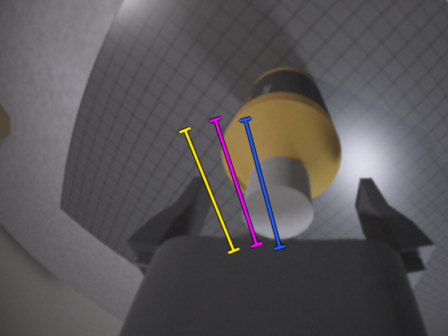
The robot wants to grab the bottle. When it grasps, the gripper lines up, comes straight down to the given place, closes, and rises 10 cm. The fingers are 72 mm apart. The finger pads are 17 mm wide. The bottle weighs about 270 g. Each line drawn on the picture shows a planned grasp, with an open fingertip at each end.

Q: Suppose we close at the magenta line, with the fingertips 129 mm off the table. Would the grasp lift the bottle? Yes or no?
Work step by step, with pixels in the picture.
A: Open fingertips: (215, 119) and (256, 244)
Way in: clear.
The fingers overlap it by 17 mm from their tips.
They meet a corner or a slope.
That's too steep for friction to hold.
Answer: No
